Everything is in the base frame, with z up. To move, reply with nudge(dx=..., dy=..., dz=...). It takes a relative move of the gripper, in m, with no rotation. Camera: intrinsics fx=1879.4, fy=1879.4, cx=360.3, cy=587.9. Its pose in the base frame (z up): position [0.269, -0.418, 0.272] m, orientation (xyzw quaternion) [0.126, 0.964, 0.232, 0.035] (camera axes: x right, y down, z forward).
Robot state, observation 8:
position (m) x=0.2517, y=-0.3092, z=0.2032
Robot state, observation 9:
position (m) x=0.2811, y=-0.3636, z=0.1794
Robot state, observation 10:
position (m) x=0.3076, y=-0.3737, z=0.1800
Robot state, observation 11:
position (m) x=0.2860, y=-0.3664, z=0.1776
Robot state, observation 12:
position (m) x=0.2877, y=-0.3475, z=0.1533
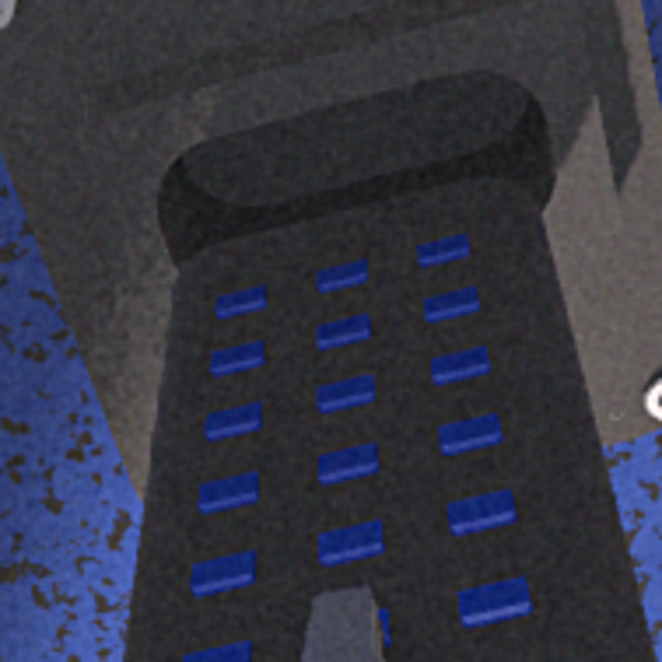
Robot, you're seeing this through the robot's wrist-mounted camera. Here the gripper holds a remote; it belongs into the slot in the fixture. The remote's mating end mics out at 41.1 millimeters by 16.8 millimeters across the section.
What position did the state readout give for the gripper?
x=0.2877, y=-0.3475, z=0.1533
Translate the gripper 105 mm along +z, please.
nudge(dx=0.0000, dy=0.0000, dz=0.1050)
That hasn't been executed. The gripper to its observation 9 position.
nudge(dx=-0.0066, dy=-0.0161, dz=0.0261)
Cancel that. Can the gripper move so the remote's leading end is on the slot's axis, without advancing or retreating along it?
nudge(dx=-0.0011, dy=-0.0049, dz=0.0006)
